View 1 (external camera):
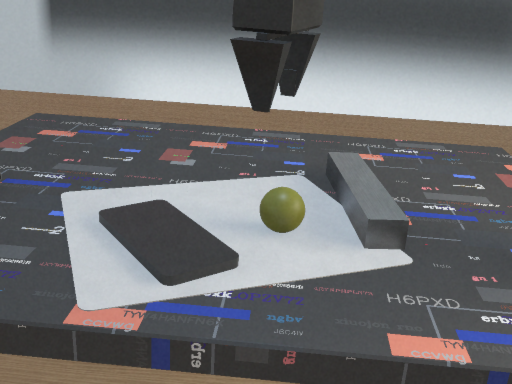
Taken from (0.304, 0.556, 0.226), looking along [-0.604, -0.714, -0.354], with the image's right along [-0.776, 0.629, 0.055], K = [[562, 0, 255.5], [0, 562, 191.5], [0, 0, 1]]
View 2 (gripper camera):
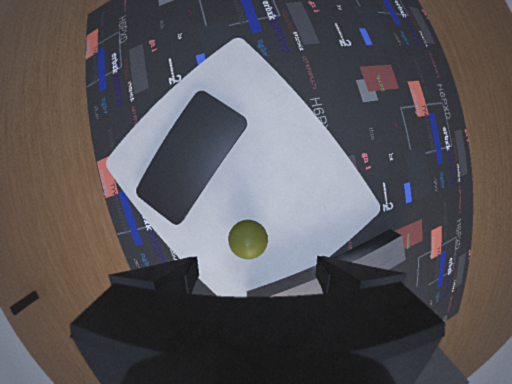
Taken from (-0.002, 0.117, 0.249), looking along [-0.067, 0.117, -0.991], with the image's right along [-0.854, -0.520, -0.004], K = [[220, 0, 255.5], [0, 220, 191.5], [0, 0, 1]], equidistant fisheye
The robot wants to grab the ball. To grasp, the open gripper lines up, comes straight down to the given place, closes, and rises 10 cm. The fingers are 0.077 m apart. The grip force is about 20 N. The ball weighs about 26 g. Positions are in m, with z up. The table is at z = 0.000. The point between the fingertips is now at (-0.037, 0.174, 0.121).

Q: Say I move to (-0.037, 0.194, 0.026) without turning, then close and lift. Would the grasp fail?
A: No

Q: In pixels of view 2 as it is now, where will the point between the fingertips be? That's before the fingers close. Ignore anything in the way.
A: (247, 241)
